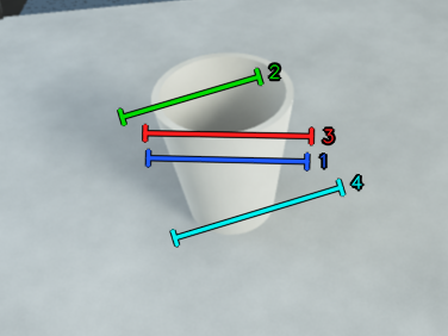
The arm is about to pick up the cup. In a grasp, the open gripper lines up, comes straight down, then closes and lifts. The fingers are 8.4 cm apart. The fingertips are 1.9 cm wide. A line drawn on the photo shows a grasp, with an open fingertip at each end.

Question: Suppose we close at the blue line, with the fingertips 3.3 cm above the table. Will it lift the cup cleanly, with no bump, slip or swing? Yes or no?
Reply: Yes
